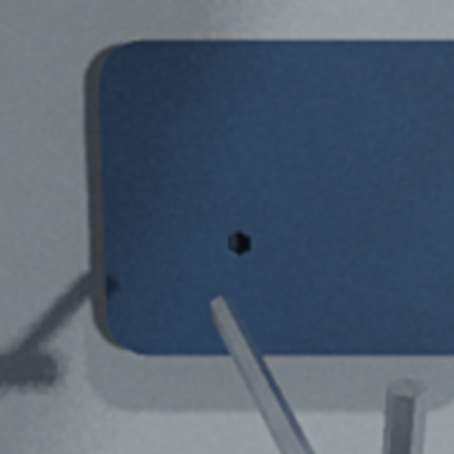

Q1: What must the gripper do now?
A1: Tilt the held part's rear end 18.0° left and 18.0° up in the image, pivoting on its leading end. Move the held part 0.6 mm left and 7.4 mm up in the image. Then push it straight in.
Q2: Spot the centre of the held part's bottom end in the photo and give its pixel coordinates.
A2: (220, 306)
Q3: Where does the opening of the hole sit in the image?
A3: (238, 244)
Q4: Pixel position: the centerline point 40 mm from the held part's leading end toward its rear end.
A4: (287, 433)
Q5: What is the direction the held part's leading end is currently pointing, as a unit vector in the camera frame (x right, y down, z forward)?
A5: [-0.31, -0.46, 0.83]
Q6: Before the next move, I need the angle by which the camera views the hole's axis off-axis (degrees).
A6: 6.6°
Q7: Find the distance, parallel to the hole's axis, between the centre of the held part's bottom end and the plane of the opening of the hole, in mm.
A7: Can't tell exactly from nearly end-on: about 33 to 56 mm. A side view would help.
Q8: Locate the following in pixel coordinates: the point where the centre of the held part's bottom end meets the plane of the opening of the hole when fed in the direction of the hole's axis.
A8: (242, 283)
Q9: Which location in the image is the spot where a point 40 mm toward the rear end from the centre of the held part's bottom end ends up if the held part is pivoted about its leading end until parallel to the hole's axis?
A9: (184, 343)
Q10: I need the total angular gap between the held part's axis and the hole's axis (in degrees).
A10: 26.0°
